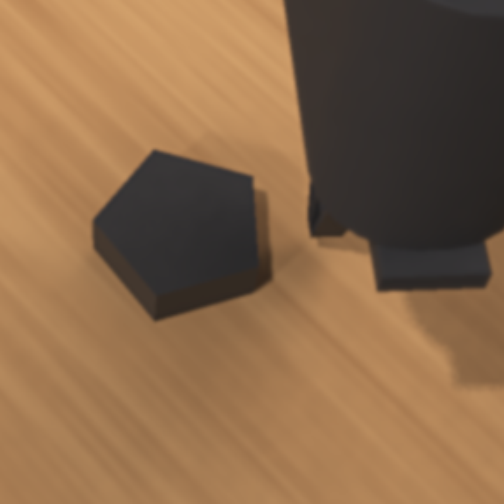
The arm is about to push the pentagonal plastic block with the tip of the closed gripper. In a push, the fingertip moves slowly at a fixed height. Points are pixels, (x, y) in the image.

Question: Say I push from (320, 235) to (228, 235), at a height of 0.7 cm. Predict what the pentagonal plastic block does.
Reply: It slides along with almost no turn.
